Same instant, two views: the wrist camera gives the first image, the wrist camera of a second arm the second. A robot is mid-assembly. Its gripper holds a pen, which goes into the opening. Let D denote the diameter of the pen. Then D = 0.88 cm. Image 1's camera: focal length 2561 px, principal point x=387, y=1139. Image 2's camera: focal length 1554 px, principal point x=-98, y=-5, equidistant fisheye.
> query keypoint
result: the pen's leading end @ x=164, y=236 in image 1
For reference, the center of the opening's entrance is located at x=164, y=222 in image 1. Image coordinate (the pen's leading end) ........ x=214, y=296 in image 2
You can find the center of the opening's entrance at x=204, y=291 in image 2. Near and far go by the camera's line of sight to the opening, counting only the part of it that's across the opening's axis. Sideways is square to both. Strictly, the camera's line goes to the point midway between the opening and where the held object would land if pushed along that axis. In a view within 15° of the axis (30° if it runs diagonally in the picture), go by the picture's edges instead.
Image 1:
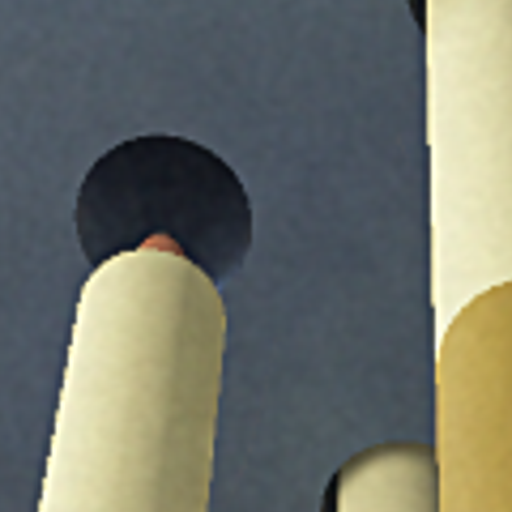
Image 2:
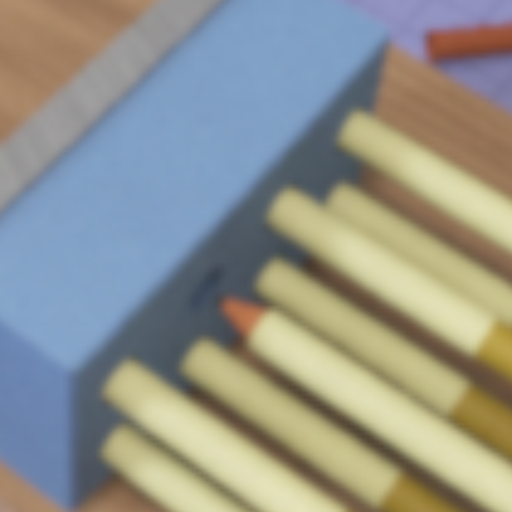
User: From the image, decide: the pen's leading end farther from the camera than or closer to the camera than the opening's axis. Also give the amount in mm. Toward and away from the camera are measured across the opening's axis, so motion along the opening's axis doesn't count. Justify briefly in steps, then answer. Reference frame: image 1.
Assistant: Image 1: leading end at x=164, y=236, opening at x=164, y=222
Image 2: leading end at x=214, y=296, opening at x=204, y=291
Let g be the gap along the axis, d the offset away from image 1's camera, and s the offset to the right in image 1
s ≈ 0.1 mm
In image 1 it looks 0.8 mm out along the axis: 0.41 g + 0.91 d = 0.8
In image 2 it looks 2.2 mm out along the axis: 0.96 g + 0.07 d + 0.27 s = 2.2
Solving: g = 2.3 mm, d = -0.1 mm
Final answer: closer, 0.1 mm
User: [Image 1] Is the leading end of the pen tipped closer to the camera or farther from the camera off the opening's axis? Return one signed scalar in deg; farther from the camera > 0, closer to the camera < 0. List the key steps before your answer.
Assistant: If it were straight, the pen would be seen about 25° from end-on
It's seen about 25° from end-on
Its back end leans 25 - 25 = 0°
Final answer: 0
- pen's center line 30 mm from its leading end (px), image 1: x=130, y=473
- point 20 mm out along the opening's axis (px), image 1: x=142, y=370
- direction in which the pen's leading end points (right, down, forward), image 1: [0.00, -0.69, 0.72]
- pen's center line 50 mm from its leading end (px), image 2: x=424, y=437
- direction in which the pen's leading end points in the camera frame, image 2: [-0.72, -0.46, 0.52]
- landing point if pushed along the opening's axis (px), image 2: x=205, y=290
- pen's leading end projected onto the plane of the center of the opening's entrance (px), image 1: x=166, y=220
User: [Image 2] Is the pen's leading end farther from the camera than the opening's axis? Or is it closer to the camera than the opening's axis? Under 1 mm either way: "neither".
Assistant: neither
